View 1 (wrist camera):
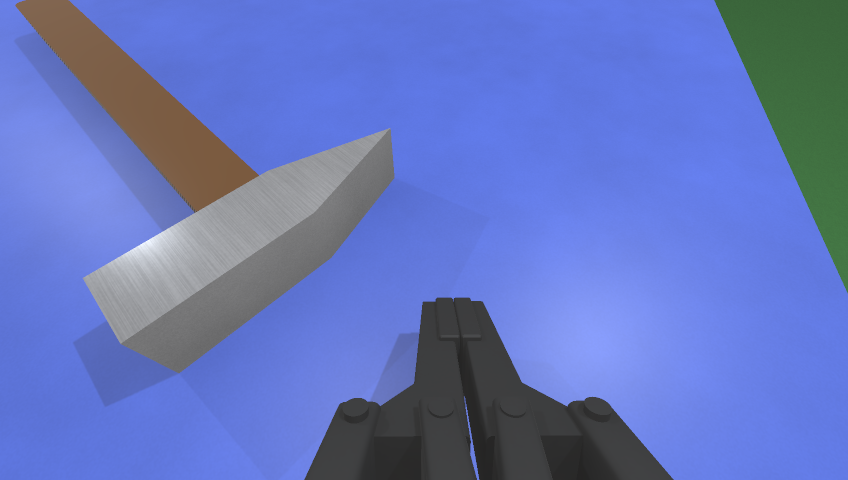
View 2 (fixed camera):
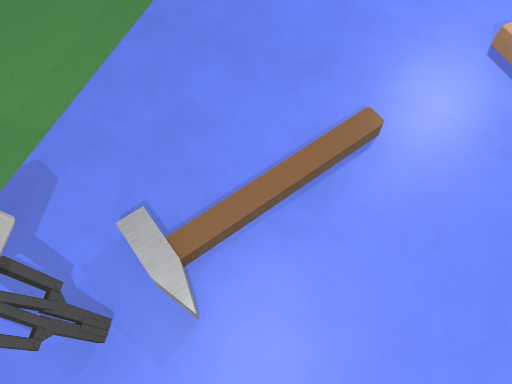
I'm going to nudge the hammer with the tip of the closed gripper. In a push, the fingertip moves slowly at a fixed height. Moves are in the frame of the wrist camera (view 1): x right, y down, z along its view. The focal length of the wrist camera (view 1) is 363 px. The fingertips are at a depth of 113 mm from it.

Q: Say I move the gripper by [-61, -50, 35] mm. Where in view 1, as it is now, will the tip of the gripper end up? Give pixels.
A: [295, 182]

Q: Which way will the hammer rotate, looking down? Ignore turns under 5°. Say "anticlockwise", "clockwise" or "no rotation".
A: anticlockwise

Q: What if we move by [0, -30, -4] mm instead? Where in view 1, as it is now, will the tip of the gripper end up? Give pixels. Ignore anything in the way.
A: [453, 226]
